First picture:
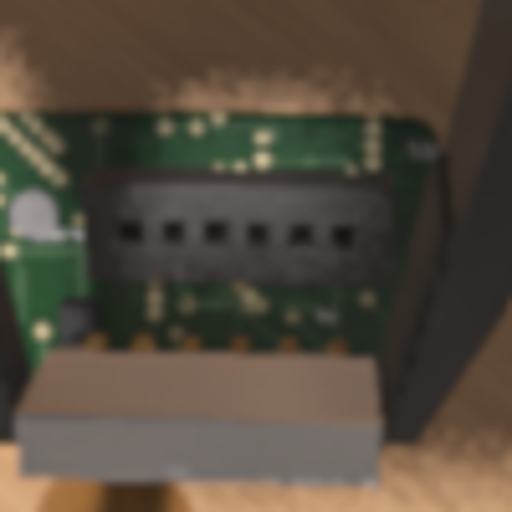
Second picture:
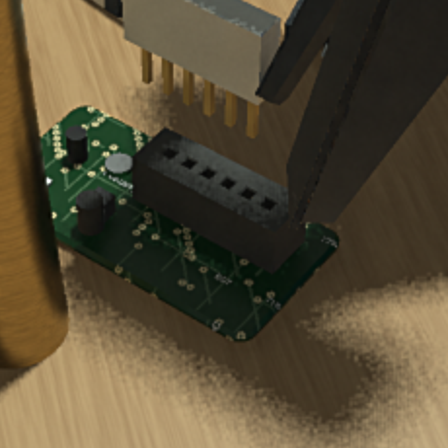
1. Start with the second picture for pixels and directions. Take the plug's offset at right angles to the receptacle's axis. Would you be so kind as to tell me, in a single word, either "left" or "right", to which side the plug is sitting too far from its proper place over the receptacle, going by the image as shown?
left
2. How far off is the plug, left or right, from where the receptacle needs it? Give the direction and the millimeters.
4.2 mm left
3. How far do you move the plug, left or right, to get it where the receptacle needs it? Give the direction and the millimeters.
4.2 mm right
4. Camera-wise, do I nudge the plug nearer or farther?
farther
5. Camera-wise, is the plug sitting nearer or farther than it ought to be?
nearer
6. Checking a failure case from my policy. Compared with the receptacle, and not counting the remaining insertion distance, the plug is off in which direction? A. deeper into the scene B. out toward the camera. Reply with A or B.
B
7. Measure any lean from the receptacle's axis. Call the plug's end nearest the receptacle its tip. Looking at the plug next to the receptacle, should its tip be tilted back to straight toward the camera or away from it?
Its tip should be tilted back toward the camera.
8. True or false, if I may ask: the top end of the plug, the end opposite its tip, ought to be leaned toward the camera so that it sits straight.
False
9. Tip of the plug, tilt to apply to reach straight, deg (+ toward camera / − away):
2.4°
